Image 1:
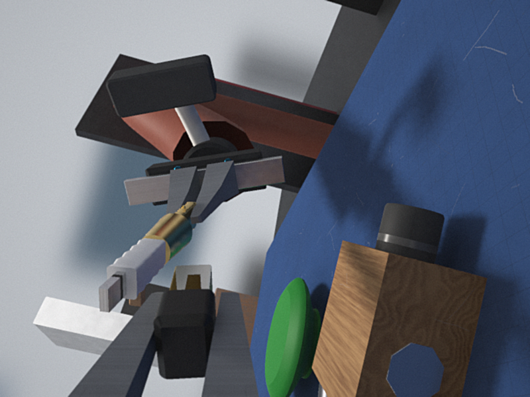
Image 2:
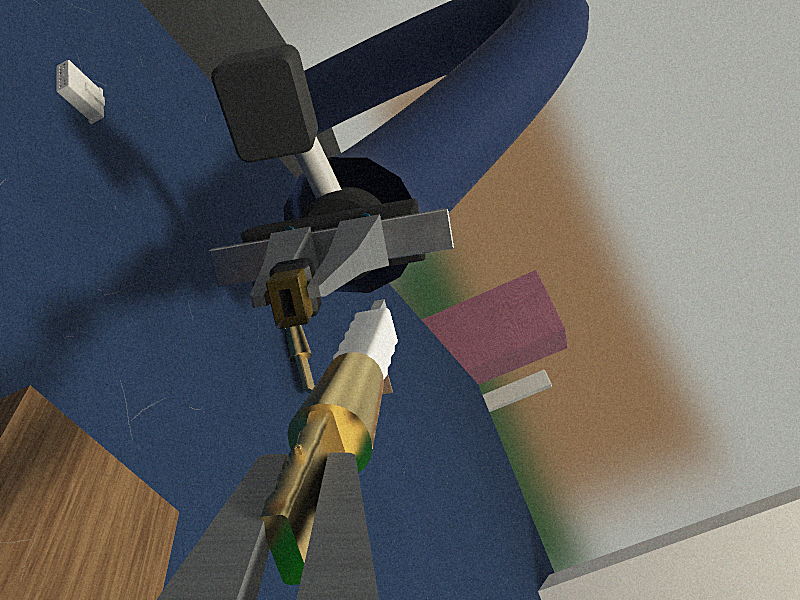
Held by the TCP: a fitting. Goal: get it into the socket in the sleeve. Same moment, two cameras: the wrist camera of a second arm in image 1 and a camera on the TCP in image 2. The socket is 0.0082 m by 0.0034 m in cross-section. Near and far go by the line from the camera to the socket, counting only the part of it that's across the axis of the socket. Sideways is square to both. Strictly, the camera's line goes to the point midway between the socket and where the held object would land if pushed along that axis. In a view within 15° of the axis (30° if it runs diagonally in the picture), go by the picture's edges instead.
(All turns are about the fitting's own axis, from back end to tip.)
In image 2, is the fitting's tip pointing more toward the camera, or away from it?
away

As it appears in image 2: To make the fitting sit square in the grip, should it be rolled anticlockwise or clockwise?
clockwise

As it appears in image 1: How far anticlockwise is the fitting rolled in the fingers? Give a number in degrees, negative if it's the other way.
-12
